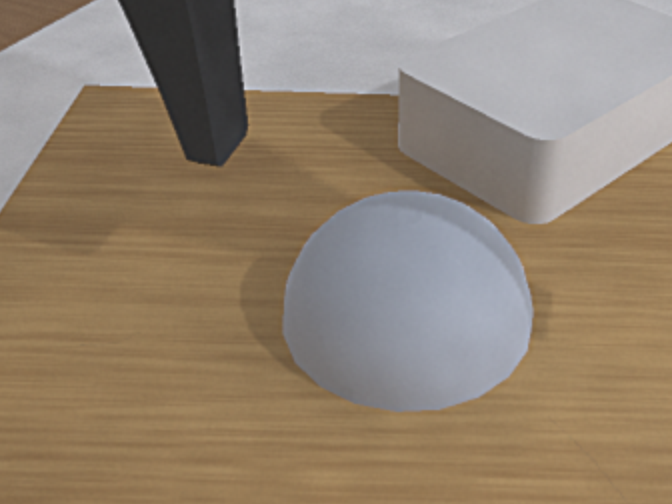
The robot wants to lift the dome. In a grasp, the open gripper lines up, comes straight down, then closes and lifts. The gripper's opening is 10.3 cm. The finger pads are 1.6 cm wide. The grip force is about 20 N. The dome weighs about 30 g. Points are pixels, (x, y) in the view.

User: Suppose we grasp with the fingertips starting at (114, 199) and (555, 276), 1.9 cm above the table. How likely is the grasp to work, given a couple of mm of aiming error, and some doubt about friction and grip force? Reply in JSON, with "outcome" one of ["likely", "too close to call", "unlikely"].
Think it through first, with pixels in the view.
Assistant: Way in: clear.
The fingers overlap it by 1.0 cm from their tips.
They meet a corner or a slope.
That's too steep for friction to hold.
Answer: {"outcome": "unlikely"}
